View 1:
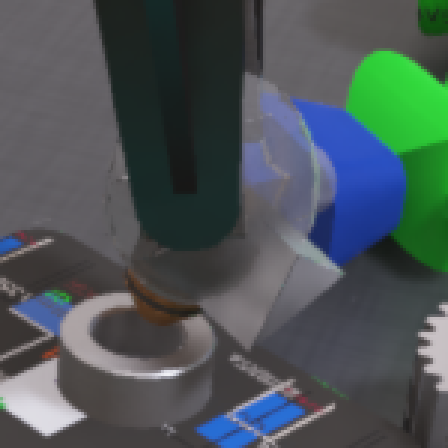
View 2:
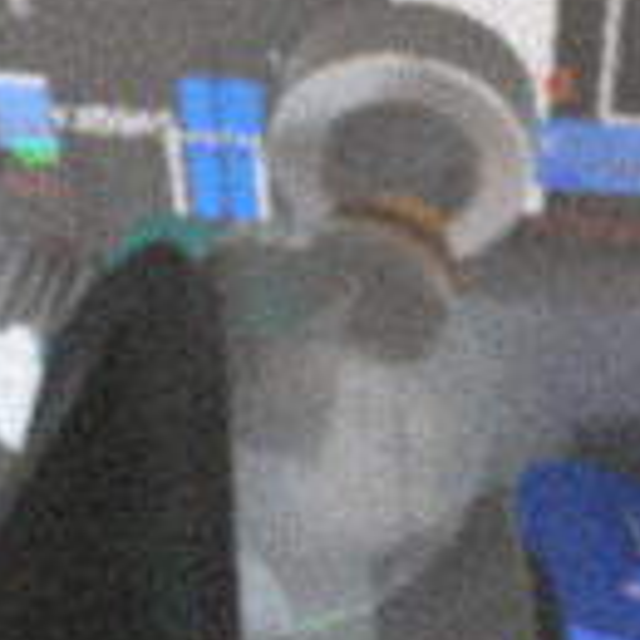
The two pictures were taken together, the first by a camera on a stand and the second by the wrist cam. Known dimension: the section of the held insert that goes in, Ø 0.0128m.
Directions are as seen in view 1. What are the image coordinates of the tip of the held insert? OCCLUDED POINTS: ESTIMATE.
[156, 310]

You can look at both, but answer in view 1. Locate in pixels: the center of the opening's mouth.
[138, 331]

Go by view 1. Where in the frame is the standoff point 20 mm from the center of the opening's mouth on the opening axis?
[149, 206]

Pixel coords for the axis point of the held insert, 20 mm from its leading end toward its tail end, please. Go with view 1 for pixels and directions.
[204, 204]

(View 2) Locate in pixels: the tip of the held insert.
[412, 222]

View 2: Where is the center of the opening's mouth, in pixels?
[398, 168]

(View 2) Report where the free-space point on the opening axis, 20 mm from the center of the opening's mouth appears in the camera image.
[364, 336]

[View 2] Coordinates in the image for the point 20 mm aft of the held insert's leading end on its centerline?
[310, 393]

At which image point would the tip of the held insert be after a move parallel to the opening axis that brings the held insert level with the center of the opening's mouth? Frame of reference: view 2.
[413, 214]

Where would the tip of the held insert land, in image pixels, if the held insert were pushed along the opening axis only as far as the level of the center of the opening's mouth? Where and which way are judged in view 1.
[155, 316]

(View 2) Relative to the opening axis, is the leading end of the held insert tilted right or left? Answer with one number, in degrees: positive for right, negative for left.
15

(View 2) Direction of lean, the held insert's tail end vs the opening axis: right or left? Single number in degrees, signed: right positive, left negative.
-15

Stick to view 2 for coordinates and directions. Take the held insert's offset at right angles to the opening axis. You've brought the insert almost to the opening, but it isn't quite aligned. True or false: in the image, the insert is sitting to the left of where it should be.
False

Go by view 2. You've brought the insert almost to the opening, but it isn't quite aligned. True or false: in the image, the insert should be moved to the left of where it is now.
True

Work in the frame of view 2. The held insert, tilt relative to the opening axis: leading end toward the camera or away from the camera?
Toward

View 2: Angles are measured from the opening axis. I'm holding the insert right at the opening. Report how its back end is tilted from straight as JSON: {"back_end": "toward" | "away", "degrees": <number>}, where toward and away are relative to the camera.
{"back_end": "away", "degrees": 7}

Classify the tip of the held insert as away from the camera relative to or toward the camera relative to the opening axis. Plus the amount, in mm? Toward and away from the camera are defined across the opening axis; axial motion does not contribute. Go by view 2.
4.7 mm away

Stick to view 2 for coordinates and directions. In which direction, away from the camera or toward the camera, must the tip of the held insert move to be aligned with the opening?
Toward

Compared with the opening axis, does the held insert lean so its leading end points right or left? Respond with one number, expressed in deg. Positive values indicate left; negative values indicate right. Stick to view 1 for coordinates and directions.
15

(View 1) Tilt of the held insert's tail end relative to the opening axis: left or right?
Right
